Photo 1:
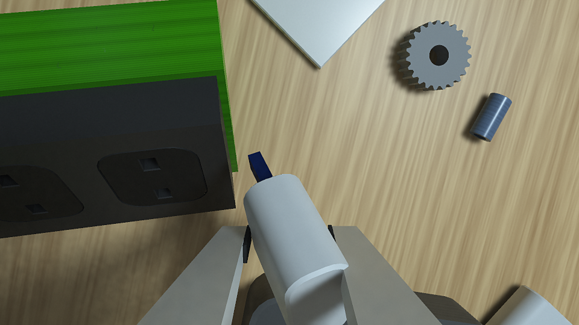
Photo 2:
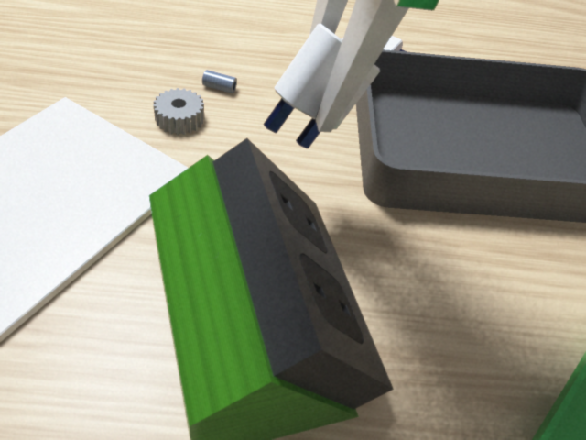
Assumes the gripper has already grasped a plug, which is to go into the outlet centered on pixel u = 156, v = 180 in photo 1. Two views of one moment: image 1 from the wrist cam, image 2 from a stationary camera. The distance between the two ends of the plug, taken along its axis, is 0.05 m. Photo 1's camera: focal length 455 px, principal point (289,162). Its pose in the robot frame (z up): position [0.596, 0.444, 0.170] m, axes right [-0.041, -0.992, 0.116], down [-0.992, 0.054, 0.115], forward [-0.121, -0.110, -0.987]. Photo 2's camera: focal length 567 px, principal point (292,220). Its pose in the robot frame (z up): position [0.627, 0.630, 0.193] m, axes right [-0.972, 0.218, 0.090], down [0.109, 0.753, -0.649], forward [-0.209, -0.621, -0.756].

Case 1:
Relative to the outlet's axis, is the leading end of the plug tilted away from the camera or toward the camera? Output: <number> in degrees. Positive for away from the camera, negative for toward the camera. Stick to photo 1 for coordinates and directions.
16
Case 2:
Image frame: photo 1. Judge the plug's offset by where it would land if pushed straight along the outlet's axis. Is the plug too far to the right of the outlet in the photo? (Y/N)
Y
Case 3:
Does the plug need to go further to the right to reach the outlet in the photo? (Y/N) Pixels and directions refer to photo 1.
N
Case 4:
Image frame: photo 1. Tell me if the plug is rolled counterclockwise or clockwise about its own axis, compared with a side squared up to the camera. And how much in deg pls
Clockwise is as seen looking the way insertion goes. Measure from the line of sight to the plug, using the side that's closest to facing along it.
10 degrees clockwise
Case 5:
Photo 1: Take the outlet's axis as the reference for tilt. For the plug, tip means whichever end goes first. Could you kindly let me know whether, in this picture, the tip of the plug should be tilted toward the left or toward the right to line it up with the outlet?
The tip should be tilted toward the right.
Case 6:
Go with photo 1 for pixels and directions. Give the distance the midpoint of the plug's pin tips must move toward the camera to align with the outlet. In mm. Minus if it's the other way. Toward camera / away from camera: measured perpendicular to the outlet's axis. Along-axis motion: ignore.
-11.3
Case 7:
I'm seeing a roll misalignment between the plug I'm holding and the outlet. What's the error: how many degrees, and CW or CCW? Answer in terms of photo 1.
2° CCW
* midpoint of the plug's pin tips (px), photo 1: (259,181)
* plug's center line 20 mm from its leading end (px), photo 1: (280,225)
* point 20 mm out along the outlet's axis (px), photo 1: (157,232)
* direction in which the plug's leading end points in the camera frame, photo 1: [-0.38, -0.65, 0.66]
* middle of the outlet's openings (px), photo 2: (299,212)
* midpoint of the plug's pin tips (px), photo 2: (285,137)
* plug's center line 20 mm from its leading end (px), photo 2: (311,102)
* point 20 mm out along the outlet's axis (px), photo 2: (337,188)
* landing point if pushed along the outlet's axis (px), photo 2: (268,149)
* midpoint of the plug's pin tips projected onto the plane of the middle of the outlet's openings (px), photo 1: (255,156)
